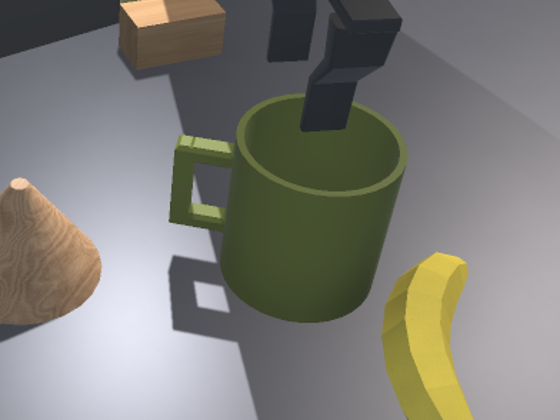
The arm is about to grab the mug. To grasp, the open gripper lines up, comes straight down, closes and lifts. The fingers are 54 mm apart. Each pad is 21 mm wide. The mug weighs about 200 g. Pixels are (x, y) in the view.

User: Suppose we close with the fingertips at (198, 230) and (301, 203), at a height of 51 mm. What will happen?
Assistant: It's held firmly, and lifts cleanly.
